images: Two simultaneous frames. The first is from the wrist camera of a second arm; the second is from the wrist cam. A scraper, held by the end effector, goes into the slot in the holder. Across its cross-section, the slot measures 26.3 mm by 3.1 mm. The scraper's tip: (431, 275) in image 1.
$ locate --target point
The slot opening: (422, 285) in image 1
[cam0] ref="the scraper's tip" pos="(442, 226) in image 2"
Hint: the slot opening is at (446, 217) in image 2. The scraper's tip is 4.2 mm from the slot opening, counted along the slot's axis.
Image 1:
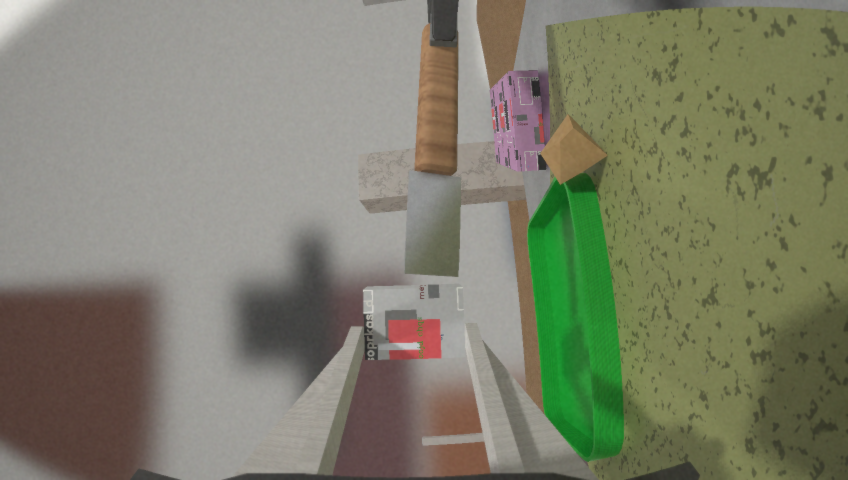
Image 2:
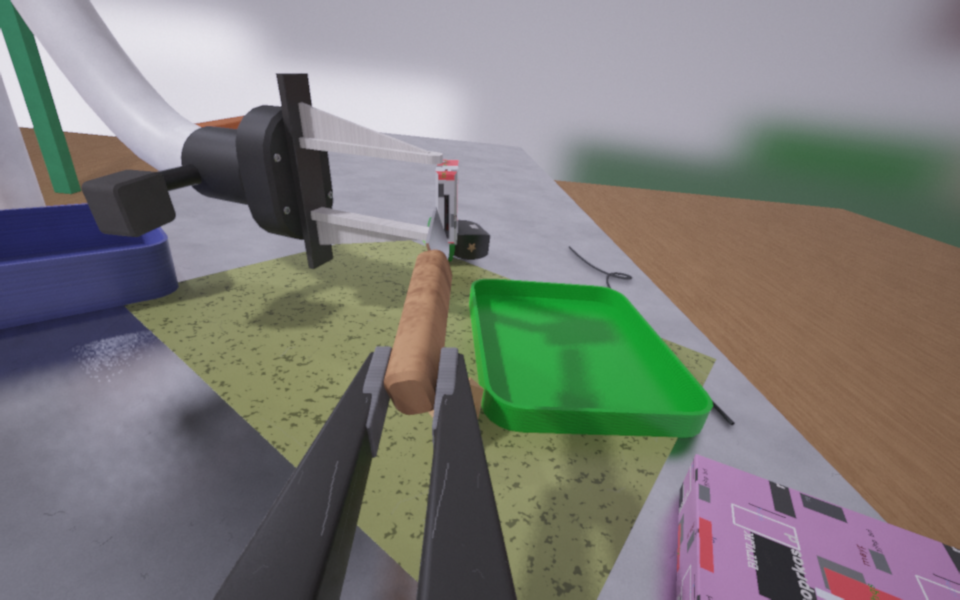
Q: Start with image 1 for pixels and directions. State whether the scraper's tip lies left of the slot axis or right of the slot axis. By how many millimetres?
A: 4 mm right
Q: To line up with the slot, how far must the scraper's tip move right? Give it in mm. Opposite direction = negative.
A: -4
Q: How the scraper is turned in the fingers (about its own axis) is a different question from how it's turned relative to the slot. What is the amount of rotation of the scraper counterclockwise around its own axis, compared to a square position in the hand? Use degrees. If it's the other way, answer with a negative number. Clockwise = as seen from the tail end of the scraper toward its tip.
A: 15
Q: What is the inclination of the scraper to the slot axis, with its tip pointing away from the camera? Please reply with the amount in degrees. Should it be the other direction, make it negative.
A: 1
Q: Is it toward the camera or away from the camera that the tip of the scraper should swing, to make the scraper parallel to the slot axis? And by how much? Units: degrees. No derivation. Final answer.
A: 1° toward
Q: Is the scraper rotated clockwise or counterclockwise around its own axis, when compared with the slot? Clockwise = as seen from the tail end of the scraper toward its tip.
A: Counterclockwise
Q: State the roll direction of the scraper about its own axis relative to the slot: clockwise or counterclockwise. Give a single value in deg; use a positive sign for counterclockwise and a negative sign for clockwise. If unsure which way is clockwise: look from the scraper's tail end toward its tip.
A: 17
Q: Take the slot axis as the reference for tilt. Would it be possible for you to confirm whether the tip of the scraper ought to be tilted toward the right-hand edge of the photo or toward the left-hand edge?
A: It ought to be tilted toward the right-hand edge.
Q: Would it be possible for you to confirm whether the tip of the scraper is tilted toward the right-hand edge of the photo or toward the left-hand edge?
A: It is tilted toward the left-hand edge.
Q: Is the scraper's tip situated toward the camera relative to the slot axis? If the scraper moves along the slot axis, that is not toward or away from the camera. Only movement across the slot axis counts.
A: Yes
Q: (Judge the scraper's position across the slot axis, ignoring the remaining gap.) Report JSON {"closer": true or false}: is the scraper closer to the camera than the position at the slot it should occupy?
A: {"closer": true}
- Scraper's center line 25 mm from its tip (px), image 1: (433, 219)
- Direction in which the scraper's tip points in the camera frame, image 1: [-0.04, 0.98, -0.17]
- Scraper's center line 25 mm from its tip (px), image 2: (438, 246)
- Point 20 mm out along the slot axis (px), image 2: (445, 229)
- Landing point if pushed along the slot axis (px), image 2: (442, 224)
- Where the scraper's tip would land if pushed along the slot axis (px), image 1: (432, 284)
